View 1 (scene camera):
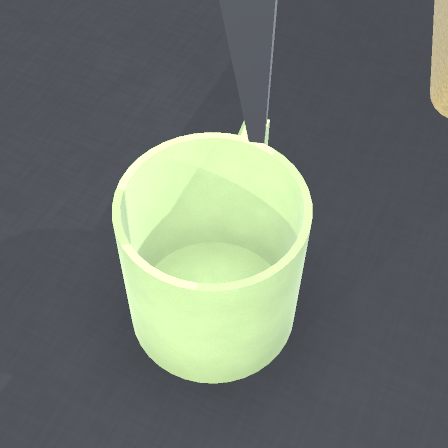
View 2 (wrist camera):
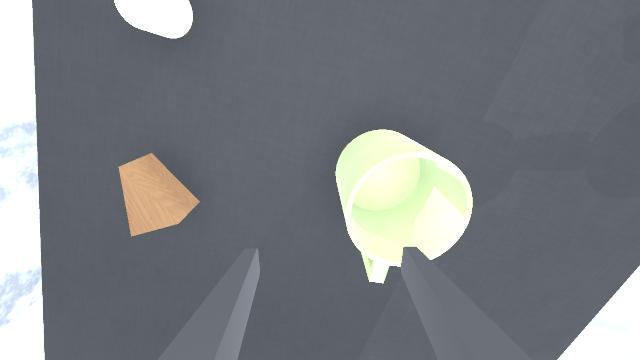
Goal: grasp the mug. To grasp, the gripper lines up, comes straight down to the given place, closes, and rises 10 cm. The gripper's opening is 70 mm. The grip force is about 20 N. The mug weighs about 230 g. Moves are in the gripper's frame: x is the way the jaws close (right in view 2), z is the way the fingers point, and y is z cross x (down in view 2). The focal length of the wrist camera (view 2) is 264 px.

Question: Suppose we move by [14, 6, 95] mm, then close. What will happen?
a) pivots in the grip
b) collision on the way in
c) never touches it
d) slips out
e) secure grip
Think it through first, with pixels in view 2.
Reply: Open fingertips: [299, 194] and [382, 193]
Their height above the table: 40 mm
Way in: clear.
The fingers overlap it by 47 mm from their tips.
Width at the pads: 6 mm
Once gripped, the pads press on it about 10° from head-on.
Weight: about 230 g
Center of mass: [386, 192], 39 mm horizontally from the middle of where it's gripped
The pads can hold that.
Answer: e

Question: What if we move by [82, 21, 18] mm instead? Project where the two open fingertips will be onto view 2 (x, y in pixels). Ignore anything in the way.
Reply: [409, 268] and [527, 267]

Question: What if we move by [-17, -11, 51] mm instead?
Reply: [246, 197] and [353, 196]

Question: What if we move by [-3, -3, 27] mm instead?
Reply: [263, 226] and [383, 225]

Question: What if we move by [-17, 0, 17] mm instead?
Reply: [234, 240] and [362, 238]

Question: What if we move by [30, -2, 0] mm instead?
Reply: [321, 256] and [463, 254]
